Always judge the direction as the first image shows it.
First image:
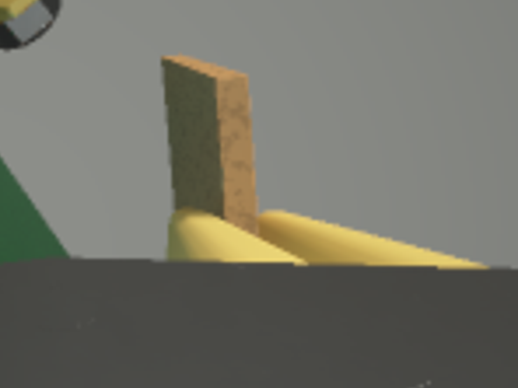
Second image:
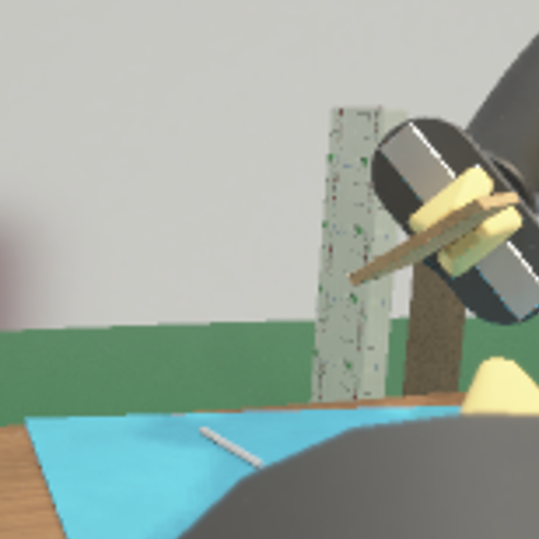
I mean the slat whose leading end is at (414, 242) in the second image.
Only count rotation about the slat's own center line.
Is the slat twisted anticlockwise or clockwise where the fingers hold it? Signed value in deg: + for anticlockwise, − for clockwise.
8
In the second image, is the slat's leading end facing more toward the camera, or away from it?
toward
